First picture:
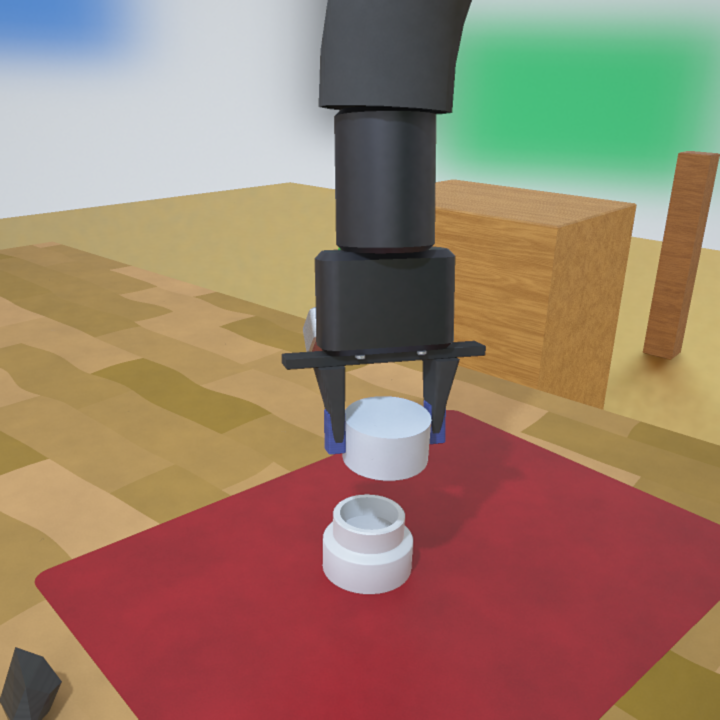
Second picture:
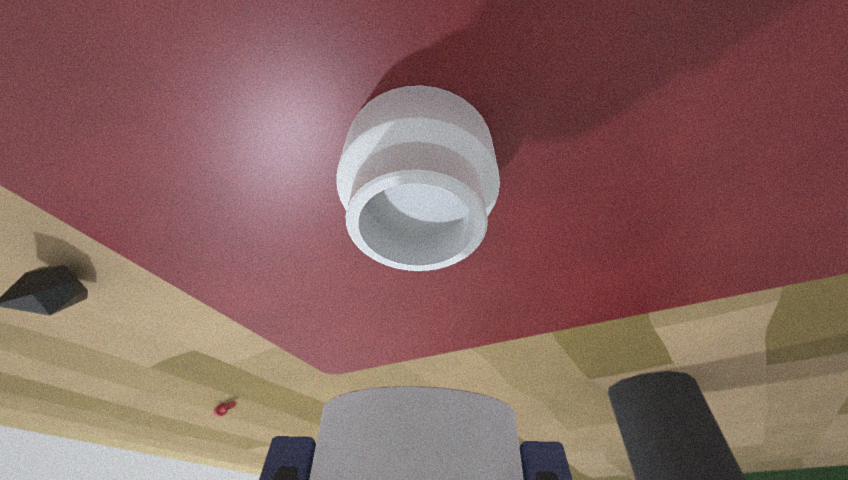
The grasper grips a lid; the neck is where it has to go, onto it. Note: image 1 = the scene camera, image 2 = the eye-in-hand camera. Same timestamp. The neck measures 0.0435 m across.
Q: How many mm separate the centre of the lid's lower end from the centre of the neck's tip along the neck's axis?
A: 47.9 mm

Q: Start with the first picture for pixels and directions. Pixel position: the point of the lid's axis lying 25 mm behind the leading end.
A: (387, 417)

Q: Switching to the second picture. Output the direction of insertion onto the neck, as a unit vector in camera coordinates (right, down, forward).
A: [0.01, -0.74, 0.68]

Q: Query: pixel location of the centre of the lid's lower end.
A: (419, 415)

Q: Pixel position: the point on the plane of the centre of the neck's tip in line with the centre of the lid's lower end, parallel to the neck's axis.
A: (422, 267)

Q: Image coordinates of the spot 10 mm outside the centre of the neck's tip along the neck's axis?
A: (415, 254)

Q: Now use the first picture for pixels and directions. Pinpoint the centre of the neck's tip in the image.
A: (369, 512)

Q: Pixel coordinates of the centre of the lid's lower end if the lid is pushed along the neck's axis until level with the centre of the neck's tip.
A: (381, 529)

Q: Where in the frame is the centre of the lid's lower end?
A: (385, 457)

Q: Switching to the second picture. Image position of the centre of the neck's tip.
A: (416, 229)

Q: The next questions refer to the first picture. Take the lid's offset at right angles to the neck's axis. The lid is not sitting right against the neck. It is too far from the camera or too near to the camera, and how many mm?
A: Too near to the camera, by 17.1 mm.

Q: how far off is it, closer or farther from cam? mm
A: closer, 17.1 mm

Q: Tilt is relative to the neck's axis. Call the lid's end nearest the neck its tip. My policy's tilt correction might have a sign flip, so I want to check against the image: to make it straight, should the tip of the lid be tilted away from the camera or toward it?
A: The tip should be tilted toward the camera.

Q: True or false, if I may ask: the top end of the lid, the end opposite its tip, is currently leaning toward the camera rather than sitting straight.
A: True

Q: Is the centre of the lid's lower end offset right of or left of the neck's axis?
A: Right

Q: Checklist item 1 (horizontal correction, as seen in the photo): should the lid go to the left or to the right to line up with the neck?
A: Left

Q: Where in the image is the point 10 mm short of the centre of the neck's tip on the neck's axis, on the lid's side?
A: (369, 498)

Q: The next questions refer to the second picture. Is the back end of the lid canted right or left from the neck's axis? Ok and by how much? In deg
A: Left, 1 degree
